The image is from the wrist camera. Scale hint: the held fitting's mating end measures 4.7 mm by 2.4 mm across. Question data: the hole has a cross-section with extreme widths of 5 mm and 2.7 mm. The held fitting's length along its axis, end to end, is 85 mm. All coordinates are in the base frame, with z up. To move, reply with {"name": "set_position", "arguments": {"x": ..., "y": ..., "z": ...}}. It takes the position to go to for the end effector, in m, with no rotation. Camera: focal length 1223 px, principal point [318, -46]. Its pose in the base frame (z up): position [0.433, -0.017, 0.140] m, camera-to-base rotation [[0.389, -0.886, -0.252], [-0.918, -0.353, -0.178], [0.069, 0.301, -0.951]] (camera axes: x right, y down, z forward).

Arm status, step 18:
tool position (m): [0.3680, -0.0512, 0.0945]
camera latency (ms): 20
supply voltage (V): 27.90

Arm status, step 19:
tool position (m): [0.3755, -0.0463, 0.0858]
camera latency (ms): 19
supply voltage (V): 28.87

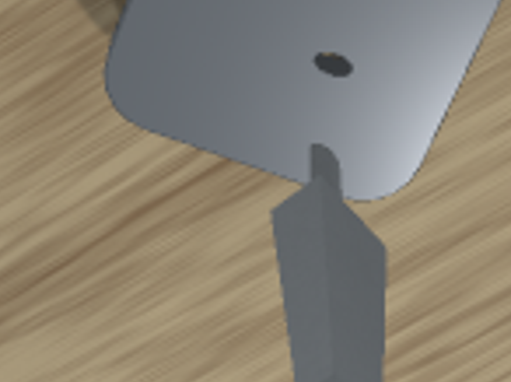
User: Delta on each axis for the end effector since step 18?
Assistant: [0.0075, 0.0049, -0.0087]
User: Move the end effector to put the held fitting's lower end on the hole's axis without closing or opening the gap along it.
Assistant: {"name": "set_position", "arguments": {"x": 0.3791, "y": -0.0477, "z": 0.0858}}
